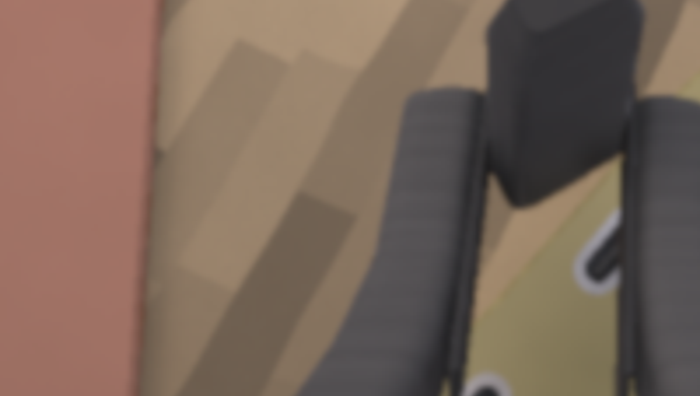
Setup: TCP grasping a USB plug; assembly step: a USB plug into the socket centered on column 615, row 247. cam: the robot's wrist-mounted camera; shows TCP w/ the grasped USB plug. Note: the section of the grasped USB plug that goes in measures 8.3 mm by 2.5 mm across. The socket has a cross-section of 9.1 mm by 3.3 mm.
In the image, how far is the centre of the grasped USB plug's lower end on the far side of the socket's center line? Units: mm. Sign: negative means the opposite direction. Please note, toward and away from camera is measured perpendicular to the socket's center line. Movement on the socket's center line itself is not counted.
0.4
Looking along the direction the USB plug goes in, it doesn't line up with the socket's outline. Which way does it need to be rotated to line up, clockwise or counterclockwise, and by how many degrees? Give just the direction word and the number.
counterclockwise 18
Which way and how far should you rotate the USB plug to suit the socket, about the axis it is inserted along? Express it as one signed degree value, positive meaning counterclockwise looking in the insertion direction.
+18°
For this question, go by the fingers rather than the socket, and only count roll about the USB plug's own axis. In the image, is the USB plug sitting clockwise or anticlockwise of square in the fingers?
anticlockwise
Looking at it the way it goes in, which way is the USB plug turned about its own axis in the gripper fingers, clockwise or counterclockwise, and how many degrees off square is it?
32° counterclockwise
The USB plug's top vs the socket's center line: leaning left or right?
Right
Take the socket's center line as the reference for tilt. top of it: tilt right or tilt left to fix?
left
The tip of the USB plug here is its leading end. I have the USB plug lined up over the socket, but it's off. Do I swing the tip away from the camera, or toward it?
Away from the camera.
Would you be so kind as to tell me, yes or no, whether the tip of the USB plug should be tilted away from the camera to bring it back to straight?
Yes
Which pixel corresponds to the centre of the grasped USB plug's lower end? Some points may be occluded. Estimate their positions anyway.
(555, 182)
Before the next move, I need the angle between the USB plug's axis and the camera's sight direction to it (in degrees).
20 degrees
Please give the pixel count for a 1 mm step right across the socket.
8.7
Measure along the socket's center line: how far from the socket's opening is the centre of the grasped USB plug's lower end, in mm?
21.5 mm
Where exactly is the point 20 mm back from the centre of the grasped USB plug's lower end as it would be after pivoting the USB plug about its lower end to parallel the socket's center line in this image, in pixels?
(552, 108)
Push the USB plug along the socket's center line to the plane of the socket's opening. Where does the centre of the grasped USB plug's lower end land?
(557, 244)
